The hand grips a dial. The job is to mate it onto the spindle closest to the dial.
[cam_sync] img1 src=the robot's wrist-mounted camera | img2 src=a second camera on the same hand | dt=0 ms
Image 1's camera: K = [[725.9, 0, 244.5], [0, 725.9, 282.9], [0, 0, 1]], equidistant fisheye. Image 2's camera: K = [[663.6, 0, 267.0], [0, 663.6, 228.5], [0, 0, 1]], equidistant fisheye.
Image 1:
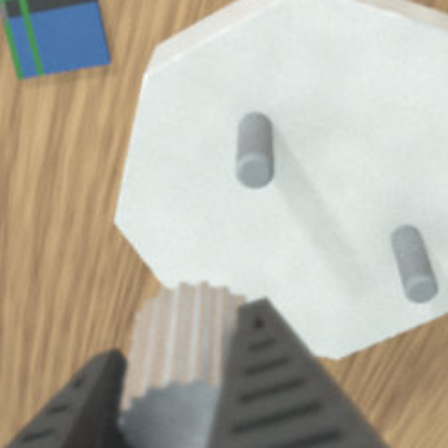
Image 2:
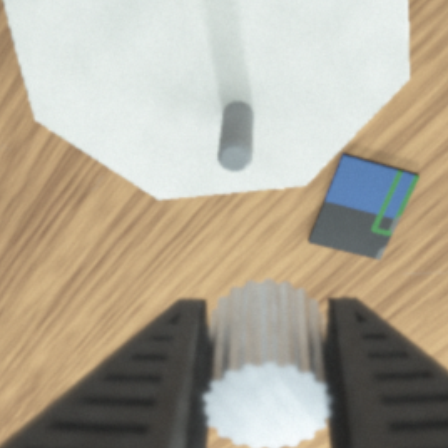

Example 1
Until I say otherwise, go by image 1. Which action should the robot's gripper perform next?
Swing the dial's back end 2° to the near side, pivoting on its leading end. Shift the dial 7.4 mm right. Then slide it straight on.
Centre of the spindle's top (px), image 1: (254, 173)
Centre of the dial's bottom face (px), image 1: (199, 331)
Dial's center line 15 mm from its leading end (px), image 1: (193, 413)
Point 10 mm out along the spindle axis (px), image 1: (254, 199)
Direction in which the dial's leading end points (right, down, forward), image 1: [0.00, -0.62, 0.78]
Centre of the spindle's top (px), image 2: (234, 158)
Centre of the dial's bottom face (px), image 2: (266, 324)
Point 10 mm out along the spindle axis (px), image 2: (232, 183)
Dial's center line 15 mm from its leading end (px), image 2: (267, 394)
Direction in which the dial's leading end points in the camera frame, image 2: [-0.01, -0.54, 0.84]
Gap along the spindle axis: 47.0 mm
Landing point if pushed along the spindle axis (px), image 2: (266, 172)
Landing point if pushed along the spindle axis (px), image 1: (216, 172)
